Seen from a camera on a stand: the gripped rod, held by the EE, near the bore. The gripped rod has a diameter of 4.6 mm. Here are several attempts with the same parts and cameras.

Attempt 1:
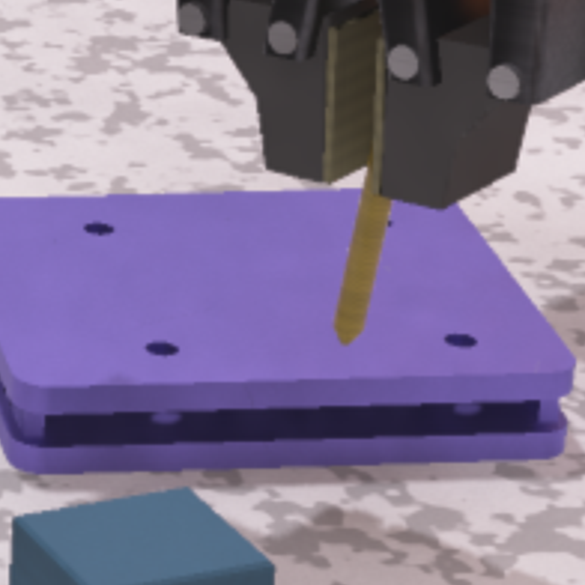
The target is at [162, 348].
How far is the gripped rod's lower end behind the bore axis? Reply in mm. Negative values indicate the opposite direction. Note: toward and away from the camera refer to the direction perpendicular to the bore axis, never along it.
-15
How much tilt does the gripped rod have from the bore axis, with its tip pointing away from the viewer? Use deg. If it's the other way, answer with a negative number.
3.6
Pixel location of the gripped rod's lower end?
[344, 343]
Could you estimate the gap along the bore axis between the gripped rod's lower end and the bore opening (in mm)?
11

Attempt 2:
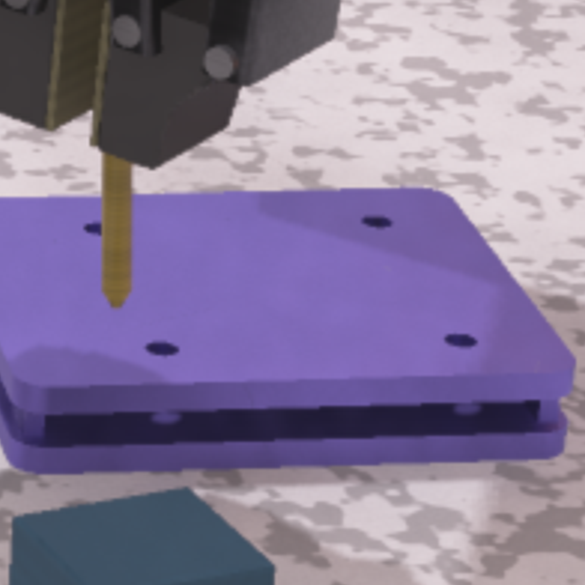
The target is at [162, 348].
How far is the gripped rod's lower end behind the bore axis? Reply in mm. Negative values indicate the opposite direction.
-8
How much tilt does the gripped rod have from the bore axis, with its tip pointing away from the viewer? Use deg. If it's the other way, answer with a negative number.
-7.3
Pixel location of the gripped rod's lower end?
[116, 307]
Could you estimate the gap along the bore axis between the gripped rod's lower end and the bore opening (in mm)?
10

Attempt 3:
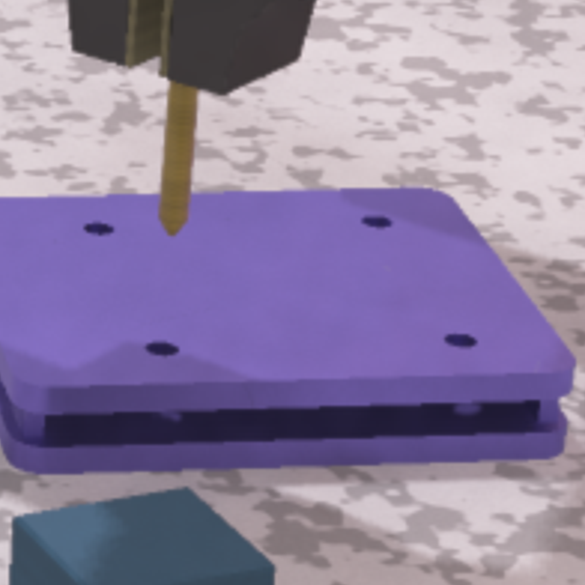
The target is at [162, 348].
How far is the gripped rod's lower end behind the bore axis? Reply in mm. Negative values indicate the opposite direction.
0
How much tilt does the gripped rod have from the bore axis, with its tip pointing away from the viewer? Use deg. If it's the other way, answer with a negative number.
0.0
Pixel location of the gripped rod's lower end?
[171, 234]
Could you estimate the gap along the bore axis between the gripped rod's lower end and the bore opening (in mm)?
19

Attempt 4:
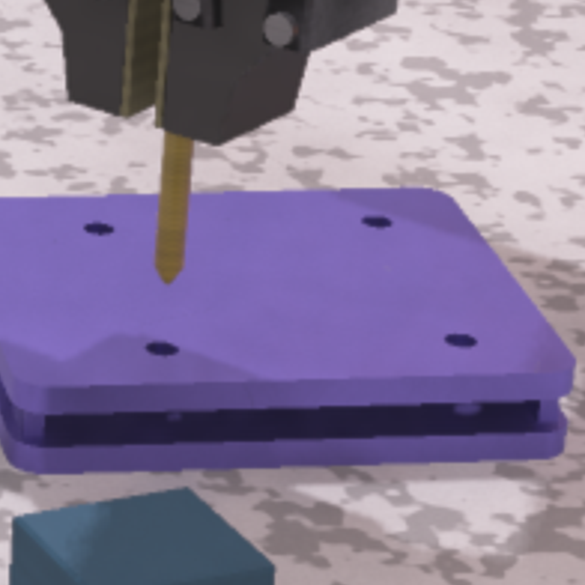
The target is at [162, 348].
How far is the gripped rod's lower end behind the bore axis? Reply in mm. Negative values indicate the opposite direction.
0
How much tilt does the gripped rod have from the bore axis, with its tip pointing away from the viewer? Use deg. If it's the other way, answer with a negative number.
0.0
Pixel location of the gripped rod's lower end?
[167, 282]
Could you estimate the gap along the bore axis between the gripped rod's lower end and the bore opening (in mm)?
11

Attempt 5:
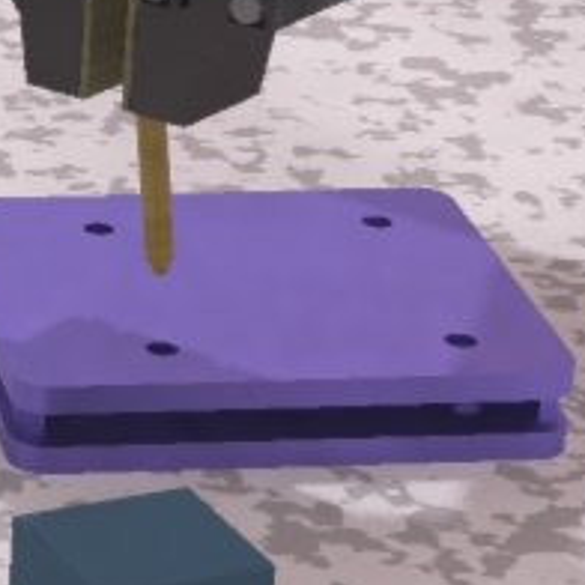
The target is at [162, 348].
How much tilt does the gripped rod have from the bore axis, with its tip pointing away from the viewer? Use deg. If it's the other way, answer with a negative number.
-6.8
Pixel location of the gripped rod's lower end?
[160, 274]
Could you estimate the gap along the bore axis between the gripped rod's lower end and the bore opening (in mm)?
12

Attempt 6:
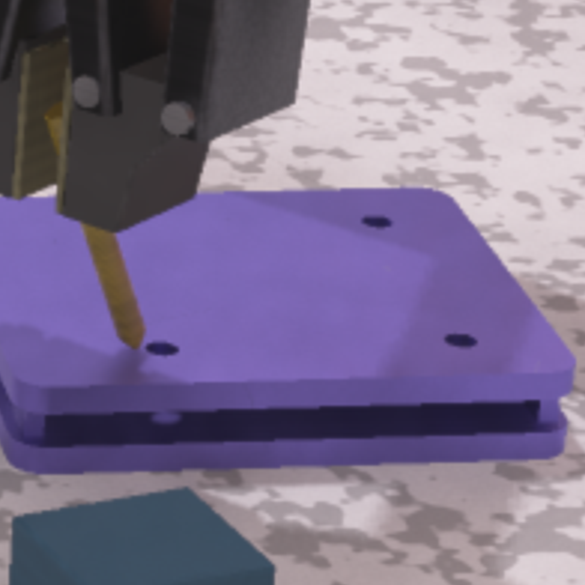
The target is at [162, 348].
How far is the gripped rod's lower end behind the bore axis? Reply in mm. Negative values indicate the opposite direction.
-1
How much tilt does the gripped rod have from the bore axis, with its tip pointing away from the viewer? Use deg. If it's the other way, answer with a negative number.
9.3
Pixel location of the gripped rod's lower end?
[136, 347]
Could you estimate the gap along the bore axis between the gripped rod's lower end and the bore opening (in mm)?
0
